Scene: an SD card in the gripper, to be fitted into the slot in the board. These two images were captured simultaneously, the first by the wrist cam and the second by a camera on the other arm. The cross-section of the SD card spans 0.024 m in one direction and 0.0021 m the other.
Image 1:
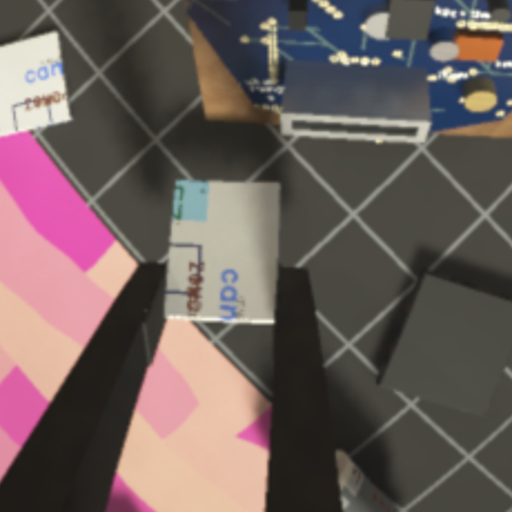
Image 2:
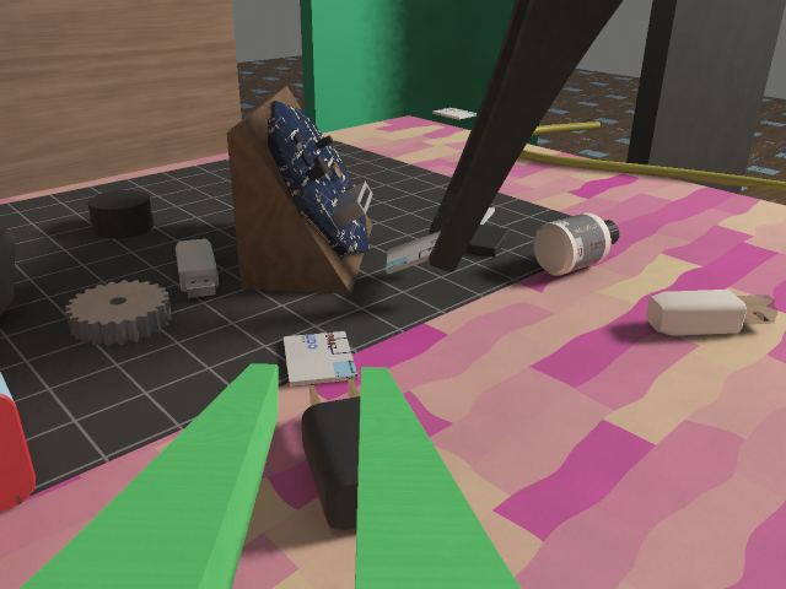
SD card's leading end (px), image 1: x=228, y=182
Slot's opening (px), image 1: x=354, y=128
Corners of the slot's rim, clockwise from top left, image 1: x=291, y=119, x=419, y=127, x=416, y=136, x=291, y=129
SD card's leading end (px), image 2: x=387, y=261
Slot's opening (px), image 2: x=365, y=197
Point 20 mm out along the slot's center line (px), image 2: x=402, y=177
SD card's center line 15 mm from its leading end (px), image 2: x=419, y=250
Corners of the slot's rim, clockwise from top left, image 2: x=366, y=185, x=370, y=191, x=363, y=209, x=359, y=203
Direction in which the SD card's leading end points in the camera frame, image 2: [-0.93, 0.32, 0.19]
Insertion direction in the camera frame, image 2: [-0.86, 0.42, 0.29]
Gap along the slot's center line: 0.9 mm
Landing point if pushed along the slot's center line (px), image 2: x=385, y=262
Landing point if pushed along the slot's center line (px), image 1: x=228, y=179
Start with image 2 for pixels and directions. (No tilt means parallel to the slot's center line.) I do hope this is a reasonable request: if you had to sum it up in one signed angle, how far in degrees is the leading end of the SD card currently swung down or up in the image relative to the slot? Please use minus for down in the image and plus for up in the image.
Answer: +7°
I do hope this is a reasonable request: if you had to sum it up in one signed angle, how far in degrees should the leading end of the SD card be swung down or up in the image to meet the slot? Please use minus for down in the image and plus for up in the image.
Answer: -7°
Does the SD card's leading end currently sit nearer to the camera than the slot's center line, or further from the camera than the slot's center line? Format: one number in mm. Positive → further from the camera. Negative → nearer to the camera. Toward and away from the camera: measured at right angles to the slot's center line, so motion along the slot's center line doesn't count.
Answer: -19.7
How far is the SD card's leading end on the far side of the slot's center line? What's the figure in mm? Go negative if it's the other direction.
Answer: -19.7
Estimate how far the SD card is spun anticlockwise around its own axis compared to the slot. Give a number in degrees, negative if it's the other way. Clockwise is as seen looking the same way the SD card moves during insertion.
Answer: 0
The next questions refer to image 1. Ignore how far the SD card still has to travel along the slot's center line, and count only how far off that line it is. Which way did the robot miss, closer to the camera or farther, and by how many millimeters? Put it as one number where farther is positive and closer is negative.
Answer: +25.6 mm
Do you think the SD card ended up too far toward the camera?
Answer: No
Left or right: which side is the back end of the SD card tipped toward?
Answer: Right
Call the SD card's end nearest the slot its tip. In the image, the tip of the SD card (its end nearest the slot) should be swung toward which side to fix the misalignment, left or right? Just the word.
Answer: right
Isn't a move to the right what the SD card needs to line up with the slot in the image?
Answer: Yes
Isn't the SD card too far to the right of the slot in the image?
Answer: No
